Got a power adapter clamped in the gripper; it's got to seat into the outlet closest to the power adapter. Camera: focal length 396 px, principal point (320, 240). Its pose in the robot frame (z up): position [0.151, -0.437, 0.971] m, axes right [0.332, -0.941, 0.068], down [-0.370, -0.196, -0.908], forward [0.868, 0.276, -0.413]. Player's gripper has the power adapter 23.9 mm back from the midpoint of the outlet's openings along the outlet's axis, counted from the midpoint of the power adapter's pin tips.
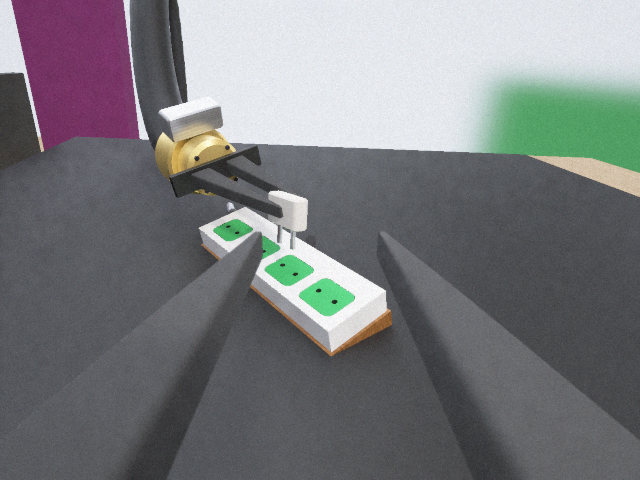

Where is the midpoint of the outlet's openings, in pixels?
(288, 269)
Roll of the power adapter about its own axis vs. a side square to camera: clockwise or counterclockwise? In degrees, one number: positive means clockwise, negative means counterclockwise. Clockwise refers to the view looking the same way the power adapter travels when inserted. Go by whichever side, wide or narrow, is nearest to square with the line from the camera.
-35.0
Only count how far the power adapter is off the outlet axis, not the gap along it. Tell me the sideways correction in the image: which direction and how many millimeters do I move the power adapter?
Left, 1.5 mm
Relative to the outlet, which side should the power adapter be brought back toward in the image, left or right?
Left
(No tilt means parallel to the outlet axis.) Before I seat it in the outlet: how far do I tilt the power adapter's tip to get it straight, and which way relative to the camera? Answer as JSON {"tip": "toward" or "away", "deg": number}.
{"tip": "away", "deg": 14.1}
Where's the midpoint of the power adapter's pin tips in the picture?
(285, 245)
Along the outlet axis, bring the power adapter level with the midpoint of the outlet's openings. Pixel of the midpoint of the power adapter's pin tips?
(290, 268)
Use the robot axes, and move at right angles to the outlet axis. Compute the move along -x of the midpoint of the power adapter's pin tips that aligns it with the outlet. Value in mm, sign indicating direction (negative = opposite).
1.5
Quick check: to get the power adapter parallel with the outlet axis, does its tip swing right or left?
right
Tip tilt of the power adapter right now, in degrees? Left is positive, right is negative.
+12.5°
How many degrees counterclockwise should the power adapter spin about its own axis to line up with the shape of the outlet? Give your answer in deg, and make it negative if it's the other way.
0.0
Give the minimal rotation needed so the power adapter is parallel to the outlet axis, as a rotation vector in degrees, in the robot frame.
[-4, -18, 1]
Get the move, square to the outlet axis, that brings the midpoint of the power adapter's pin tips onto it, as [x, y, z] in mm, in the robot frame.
[-1.5, 0.9, -0.4]
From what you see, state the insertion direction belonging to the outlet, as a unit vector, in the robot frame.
[0.21, -0.12, -0.97]
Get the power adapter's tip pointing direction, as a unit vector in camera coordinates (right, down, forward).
[-0.05, 0.95, 0.30]
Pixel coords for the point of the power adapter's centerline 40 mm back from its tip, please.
(287, 198)
